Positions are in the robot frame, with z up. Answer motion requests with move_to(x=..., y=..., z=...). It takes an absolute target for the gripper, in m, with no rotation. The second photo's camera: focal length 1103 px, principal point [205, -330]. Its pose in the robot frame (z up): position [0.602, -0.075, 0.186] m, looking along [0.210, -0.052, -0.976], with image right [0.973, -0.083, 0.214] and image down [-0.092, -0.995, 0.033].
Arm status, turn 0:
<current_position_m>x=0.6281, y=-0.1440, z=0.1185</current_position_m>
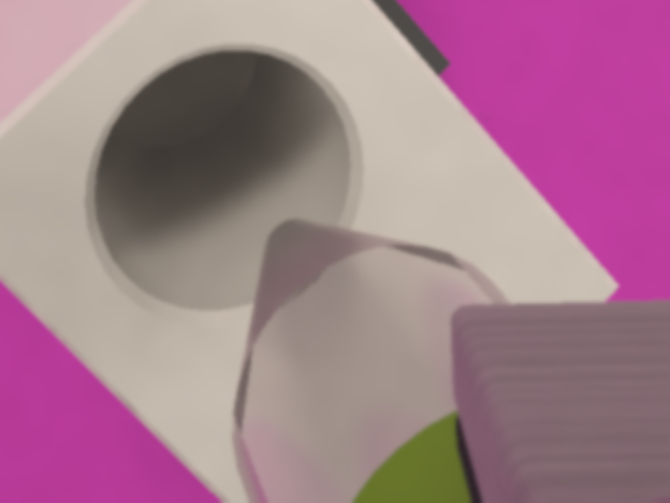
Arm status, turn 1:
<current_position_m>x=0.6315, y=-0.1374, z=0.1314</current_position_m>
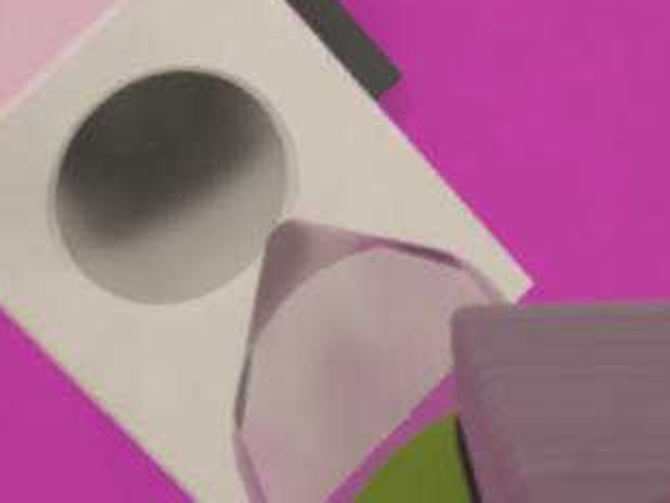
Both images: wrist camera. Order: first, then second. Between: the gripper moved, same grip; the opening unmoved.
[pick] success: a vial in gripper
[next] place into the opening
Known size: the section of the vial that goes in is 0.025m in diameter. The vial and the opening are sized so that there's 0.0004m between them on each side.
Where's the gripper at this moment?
x=0.6315, y=-0.1374, z=0.1314
